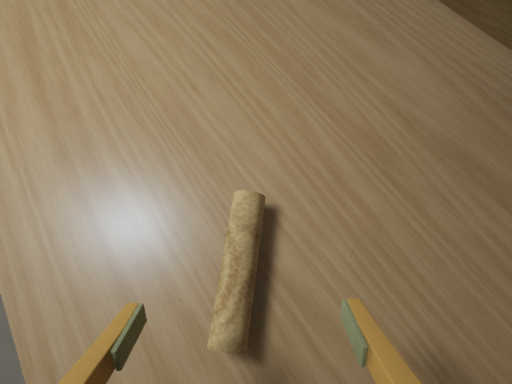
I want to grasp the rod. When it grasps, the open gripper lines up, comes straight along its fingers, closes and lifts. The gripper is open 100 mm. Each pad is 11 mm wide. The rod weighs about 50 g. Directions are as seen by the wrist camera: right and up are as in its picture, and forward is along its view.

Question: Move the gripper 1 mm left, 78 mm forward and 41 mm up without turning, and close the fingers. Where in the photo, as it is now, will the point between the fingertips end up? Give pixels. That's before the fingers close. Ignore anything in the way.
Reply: [246, 215]

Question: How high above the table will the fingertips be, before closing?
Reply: 34 mm

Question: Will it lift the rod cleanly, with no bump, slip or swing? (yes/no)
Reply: no

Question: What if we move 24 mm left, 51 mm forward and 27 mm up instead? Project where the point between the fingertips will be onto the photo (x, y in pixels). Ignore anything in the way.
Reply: [211, 239]

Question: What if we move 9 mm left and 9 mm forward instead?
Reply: [226, 302]

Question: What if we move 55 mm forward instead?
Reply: [246, 275]

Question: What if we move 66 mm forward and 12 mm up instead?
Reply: [247, 254]

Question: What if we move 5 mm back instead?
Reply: [242, 314]

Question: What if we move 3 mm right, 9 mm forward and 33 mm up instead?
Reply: [248, 242]

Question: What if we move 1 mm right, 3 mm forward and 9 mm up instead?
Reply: [244, 290]

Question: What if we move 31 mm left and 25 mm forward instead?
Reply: [193, 291]
